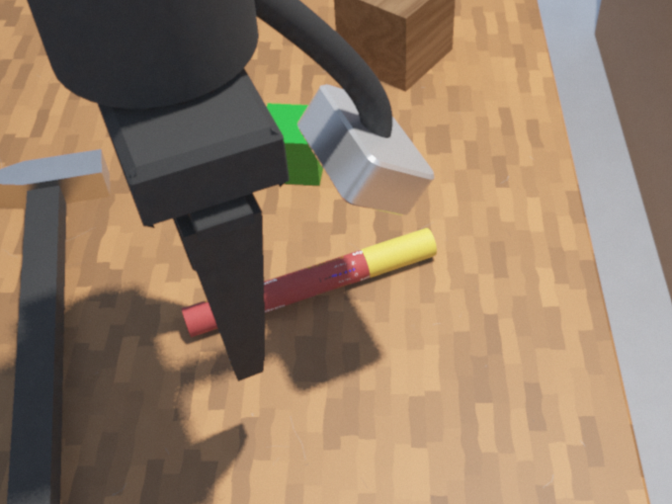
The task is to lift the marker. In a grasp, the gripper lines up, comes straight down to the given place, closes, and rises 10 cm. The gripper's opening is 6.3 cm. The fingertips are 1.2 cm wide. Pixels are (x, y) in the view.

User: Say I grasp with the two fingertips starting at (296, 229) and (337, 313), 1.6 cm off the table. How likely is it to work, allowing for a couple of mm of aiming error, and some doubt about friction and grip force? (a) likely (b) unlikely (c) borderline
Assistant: b
